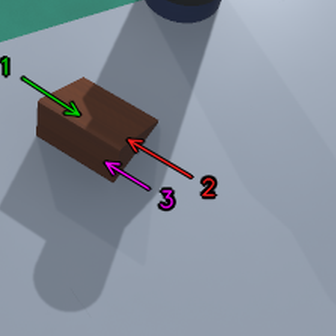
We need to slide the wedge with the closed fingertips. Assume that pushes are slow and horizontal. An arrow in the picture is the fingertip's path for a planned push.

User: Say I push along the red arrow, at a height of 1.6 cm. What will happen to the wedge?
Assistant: It slides along with almost no turn.
